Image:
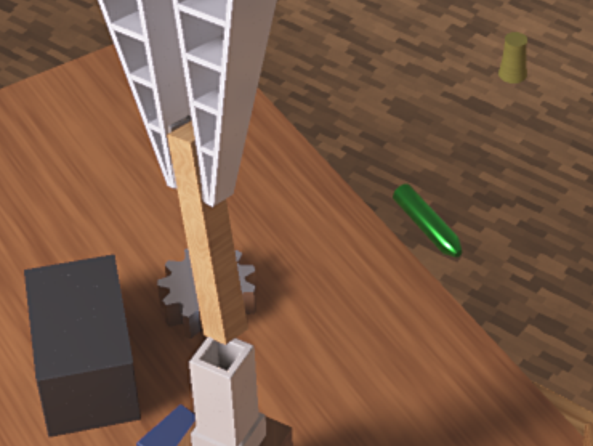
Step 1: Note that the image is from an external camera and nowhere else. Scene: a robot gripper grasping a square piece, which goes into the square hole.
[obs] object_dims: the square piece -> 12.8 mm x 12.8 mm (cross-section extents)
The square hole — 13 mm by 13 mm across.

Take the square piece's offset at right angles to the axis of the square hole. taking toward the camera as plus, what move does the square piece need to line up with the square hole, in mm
+4.8 mm
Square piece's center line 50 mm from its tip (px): x=208, y=229

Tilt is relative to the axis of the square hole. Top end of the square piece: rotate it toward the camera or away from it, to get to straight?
Toward

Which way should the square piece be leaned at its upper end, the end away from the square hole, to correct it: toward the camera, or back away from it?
Toward the camera

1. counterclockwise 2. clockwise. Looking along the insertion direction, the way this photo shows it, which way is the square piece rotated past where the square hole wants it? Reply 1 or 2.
2

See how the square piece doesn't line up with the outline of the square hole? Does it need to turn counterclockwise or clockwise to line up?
counterclockwise
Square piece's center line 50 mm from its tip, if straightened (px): x=219, y=249
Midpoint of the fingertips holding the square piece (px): x=200, y=189
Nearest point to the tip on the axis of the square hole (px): x=220, y=341
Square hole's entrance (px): x=221, y=353
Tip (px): x=226, y=332
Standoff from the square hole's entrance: 7.5 mm
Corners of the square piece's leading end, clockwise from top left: x=204, y=334, x=226, y=319, x=248, y=329, x=226, y=345

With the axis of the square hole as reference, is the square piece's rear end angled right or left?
Left

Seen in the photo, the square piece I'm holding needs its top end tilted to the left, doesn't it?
No
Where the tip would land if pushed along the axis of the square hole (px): x=227, y=343
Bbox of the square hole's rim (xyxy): [200, 336, 243, 370]
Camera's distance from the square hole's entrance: 66.4 cm
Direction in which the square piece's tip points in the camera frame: [0.10, 0.88, 0.46]
